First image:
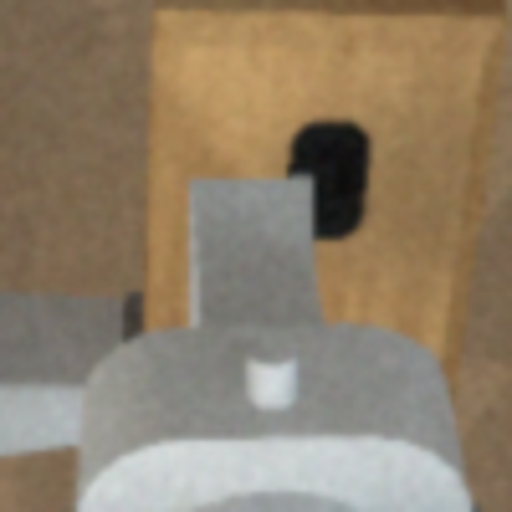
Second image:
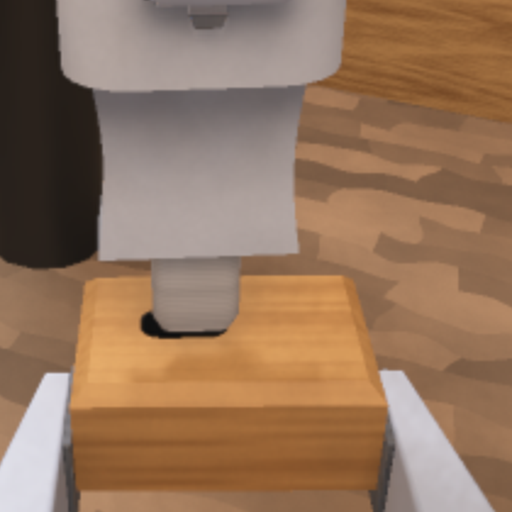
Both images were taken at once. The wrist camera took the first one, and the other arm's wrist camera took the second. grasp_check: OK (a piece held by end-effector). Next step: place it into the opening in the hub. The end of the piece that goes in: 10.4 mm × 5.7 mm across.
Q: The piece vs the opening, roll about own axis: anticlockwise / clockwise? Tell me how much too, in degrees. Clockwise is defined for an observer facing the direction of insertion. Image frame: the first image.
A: 3° anticlockwise
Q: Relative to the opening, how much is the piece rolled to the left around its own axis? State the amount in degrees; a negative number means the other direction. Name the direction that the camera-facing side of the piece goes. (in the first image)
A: 3
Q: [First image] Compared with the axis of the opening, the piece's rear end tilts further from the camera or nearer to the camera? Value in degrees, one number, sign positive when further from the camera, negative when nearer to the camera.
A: 0
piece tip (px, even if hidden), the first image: (243, 227)
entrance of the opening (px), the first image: (327, 181)
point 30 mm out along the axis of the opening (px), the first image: (356, 394)
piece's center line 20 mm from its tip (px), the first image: (254, 370)
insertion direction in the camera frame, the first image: [0.01, -0.61, 0.79]
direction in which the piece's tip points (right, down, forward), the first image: [0.01, -0.61, 0.79]
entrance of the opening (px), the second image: (184, 323)
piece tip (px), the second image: (195, 319)
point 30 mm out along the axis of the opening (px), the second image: (183, 106)
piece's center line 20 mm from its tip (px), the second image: (196, 171)
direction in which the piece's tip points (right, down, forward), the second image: [0.02, 0.82, 0.57]
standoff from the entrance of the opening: 5 mm
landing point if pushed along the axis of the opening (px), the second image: (195, 355)
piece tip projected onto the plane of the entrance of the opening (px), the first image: (241, 193)
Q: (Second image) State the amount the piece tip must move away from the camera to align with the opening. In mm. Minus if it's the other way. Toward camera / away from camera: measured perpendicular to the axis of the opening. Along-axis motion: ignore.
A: 7
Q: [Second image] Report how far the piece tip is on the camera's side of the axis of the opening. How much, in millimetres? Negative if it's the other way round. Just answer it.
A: 7
